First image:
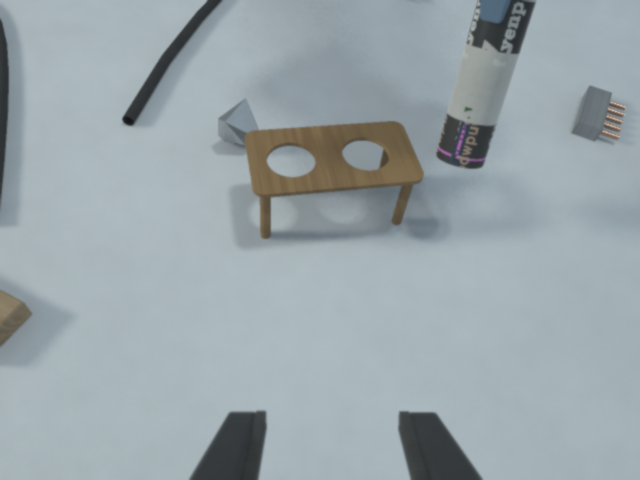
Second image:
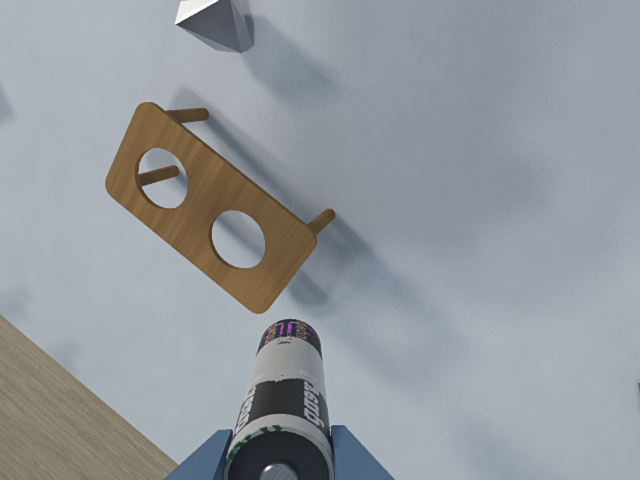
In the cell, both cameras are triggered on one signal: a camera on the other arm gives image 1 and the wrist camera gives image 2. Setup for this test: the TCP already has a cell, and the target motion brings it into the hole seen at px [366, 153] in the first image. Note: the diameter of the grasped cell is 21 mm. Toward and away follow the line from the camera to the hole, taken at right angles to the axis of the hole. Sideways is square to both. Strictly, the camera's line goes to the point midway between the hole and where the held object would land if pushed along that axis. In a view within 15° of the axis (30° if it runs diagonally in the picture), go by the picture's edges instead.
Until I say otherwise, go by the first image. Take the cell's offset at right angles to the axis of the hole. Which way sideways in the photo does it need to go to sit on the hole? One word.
left

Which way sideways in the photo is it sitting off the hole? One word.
right

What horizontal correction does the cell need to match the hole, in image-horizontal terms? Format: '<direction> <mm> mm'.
left 40.3 mm

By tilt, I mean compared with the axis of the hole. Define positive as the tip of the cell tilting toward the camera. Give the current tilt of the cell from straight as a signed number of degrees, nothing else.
23

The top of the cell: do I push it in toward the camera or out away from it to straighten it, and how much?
In toward the camera, 23 degrees
